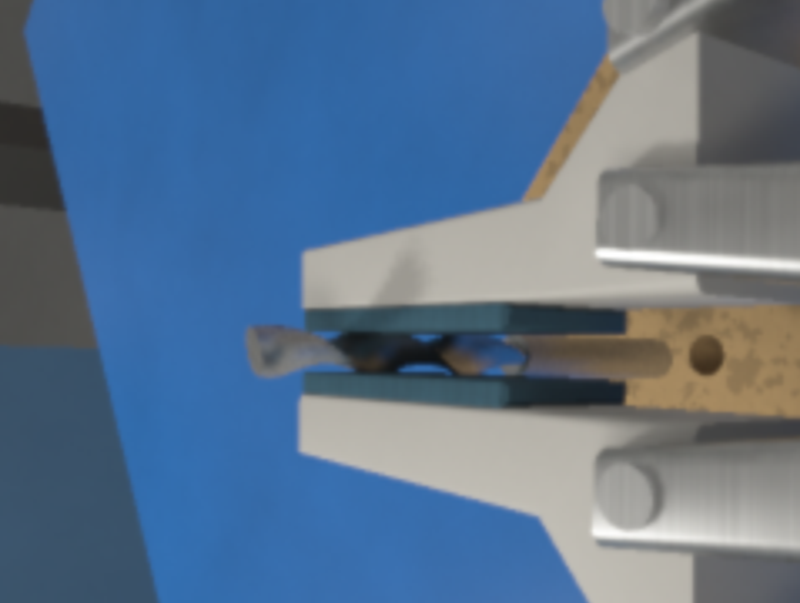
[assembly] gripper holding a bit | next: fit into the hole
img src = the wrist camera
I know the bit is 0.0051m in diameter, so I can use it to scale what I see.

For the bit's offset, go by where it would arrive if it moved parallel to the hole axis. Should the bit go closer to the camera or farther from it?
Farther

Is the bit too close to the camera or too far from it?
Too close

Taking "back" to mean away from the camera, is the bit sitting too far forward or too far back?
too far forward

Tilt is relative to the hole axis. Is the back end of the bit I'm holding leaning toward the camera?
Yes.

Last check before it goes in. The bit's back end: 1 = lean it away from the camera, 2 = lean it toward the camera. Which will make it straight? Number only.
1

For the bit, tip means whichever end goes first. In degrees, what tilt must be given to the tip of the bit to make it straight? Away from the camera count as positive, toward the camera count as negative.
-3°
